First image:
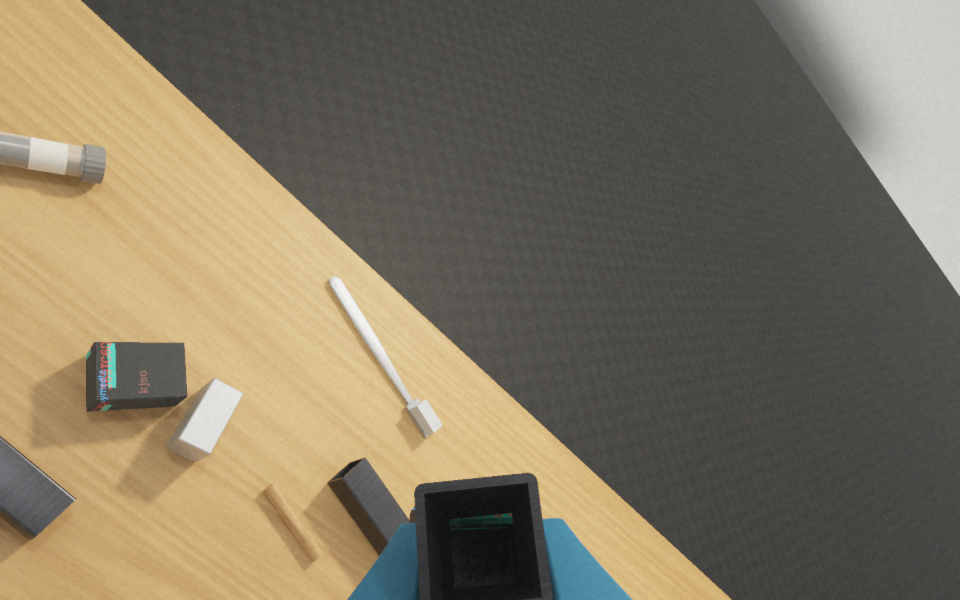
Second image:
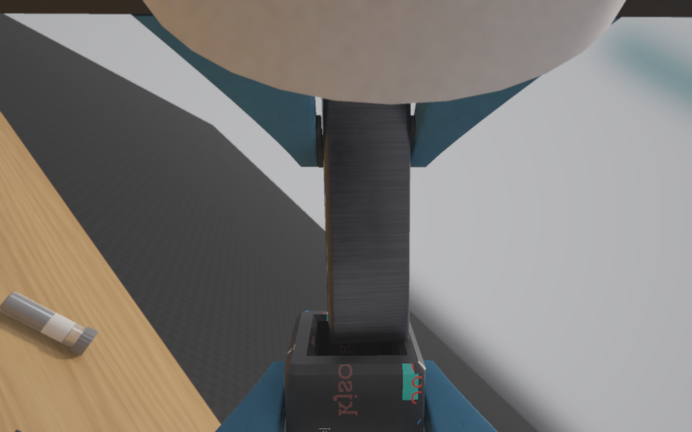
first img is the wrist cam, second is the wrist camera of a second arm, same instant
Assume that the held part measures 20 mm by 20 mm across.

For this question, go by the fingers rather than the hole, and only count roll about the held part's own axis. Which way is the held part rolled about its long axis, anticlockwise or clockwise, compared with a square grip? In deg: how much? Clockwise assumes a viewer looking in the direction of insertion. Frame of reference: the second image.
Anticlockwise, 3.6°

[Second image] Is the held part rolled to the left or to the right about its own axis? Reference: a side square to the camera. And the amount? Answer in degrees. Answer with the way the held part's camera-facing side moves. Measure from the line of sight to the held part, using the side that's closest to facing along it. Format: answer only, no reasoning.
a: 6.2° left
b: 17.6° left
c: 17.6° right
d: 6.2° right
d

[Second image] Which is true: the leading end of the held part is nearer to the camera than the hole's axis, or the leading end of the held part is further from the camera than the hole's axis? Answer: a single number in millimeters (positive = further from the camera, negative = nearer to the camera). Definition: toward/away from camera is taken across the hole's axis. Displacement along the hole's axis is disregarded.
+4.1

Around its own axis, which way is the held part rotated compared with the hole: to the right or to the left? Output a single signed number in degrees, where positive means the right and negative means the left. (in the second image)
+3.6

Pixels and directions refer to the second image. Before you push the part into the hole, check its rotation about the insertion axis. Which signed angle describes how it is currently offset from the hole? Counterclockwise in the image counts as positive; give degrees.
+3.6°

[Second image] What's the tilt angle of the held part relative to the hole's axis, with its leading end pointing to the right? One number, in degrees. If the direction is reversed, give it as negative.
+0.9

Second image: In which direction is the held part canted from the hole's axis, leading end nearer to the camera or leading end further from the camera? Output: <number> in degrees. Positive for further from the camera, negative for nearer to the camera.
0.0

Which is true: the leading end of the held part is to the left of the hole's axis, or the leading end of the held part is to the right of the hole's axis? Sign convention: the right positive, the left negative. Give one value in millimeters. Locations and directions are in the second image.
+2.7

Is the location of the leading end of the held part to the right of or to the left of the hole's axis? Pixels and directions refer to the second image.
Right
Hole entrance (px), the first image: (473, 567)
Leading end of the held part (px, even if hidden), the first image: (483, 550)
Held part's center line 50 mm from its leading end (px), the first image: (482, 546)
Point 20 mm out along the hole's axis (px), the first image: (472, 568)
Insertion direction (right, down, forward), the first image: [0.00, 0.39, 0.92]
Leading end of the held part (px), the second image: (365, 324)
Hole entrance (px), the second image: (355, 332)
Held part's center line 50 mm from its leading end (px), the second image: (363, 136)
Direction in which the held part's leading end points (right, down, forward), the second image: [0.02, 0.98, 0.19]
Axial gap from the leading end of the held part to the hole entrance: 0.3 mm
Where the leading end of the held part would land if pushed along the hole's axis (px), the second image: (365, 325)
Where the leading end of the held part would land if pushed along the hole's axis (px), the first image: (483, 550)

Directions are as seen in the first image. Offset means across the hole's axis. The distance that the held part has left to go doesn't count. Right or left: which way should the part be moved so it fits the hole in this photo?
left
